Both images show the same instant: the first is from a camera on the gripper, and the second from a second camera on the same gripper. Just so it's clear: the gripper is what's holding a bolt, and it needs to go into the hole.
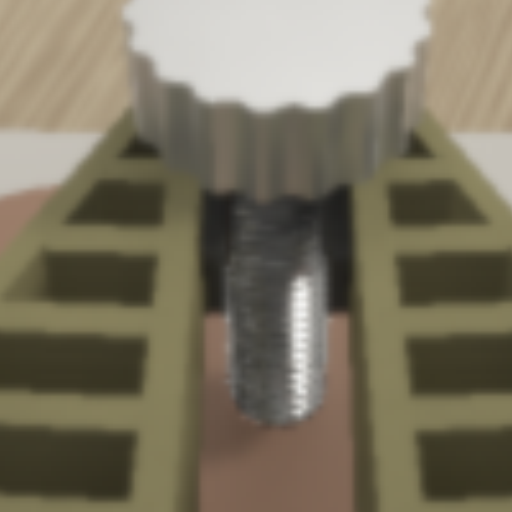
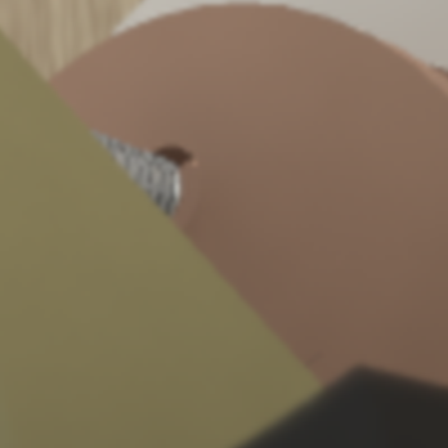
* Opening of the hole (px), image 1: (275, 383)
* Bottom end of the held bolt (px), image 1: (277, 390)
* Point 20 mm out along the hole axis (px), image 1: (285, 298)
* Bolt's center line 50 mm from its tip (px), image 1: (277, 20)
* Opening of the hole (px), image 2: (163, 192)
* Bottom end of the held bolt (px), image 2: (153, 202)
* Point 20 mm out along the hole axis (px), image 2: (32, 160)
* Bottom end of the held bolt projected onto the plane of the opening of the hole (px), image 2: (169, 205)
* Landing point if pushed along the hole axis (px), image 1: (276, 400)
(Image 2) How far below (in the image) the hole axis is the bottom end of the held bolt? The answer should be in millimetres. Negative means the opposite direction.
1.3
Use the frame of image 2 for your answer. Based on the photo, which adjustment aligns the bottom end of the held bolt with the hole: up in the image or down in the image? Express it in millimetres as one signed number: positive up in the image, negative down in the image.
1.3
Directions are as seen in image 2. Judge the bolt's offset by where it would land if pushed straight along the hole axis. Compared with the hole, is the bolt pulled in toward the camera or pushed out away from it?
Pulled in
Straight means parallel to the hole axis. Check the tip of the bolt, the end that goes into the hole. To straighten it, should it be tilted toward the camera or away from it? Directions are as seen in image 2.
Away from it
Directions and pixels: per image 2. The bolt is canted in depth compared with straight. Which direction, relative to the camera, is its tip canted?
Toward the camera
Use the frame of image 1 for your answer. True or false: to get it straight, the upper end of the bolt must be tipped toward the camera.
True
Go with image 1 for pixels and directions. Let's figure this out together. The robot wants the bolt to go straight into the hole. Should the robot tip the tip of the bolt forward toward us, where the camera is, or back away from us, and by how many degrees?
Back away from us, 11 degrees.
